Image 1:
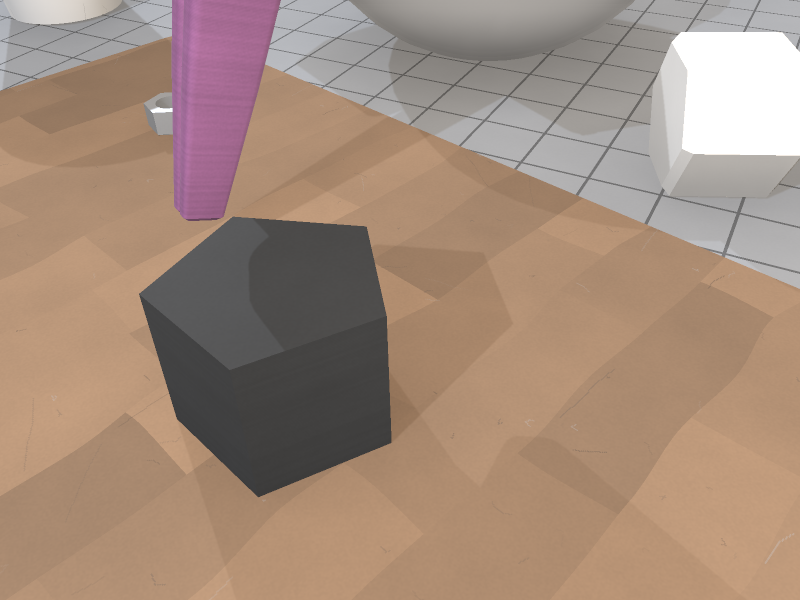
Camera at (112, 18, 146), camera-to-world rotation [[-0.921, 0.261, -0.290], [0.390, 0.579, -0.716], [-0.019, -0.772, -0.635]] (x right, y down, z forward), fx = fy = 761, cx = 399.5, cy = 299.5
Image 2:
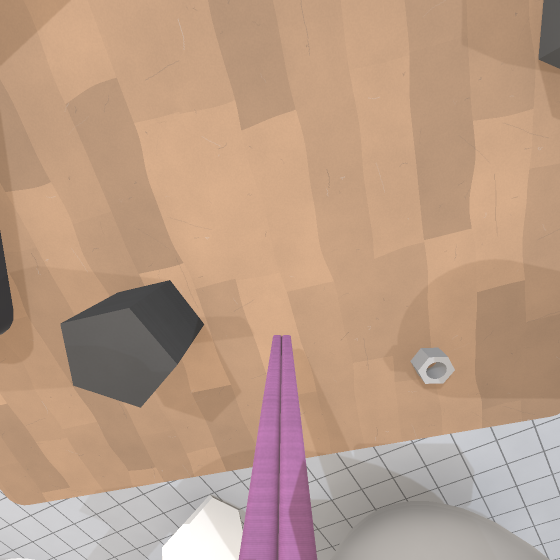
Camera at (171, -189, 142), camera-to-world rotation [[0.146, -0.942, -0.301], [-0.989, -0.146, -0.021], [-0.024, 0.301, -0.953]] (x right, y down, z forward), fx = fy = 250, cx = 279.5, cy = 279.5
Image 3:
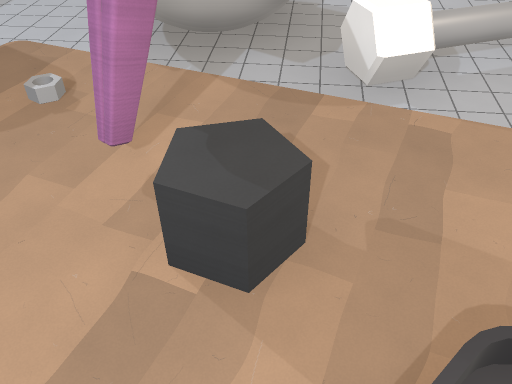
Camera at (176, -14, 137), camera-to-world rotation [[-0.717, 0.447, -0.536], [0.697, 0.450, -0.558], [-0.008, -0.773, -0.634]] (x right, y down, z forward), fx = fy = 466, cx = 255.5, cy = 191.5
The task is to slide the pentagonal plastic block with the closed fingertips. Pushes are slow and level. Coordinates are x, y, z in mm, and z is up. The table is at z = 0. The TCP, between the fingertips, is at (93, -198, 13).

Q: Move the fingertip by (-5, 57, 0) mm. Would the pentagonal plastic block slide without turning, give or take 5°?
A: Yes.

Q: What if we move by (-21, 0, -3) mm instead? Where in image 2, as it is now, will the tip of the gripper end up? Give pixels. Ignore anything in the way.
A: (277, 368)

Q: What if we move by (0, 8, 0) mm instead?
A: (267, 339)

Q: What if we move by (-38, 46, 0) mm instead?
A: (200, 384)

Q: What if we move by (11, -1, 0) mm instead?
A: (287, 324)

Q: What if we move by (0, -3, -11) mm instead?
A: (287, 332)
